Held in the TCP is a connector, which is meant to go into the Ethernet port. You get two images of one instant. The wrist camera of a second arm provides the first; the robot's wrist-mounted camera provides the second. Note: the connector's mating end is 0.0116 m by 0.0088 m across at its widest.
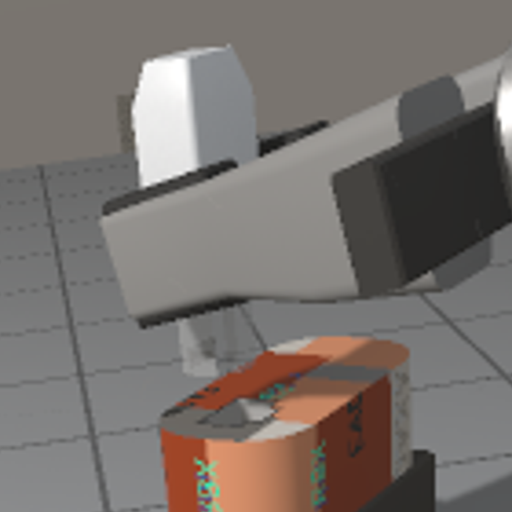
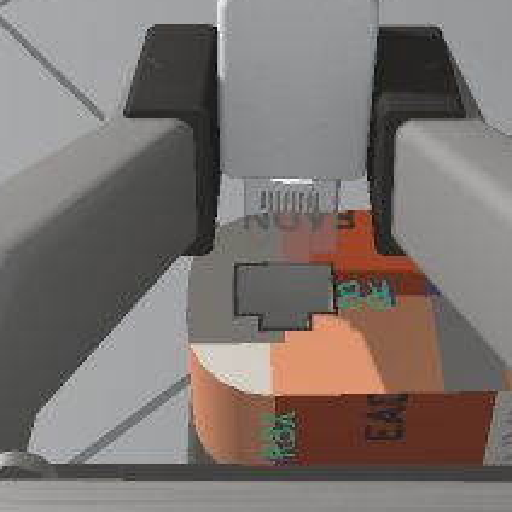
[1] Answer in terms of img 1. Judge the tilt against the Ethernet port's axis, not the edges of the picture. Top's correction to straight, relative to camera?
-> 2° toward the camera.

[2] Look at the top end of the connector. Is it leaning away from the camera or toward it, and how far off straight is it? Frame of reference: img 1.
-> Away from the camera, 2 degrees

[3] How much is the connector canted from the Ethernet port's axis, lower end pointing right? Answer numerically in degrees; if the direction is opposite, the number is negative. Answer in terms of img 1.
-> 1

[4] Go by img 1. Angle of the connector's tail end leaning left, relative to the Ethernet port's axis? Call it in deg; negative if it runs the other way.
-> 1

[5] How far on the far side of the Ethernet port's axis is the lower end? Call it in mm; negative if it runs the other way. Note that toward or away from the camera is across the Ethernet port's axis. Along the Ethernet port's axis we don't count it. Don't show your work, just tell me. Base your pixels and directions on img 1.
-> 2.3

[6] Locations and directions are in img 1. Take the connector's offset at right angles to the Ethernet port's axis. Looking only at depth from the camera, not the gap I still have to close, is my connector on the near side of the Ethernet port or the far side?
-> It's on the far side.

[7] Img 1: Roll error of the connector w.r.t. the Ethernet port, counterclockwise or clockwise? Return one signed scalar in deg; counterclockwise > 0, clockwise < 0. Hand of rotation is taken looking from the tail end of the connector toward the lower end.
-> -2
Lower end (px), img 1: x=220, y=367
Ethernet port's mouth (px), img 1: x=239, y=412
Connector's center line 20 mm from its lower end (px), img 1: x=207, y=238
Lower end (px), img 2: x=289, y=232
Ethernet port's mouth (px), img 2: x=284, y=288
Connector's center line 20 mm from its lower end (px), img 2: x=293, y=116
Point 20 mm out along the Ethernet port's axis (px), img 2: x=285, y=181
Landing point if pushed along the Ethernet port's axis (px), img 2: x=289, y=267
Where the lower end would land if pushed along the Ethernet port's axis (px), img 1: x=224, y=409

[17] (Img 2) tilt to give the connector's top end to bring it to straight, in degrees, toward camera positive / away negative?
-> +2°

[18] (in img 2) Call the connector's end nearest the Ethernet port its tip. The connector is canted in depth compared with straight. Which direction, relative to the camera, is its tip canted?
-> Toward the camera
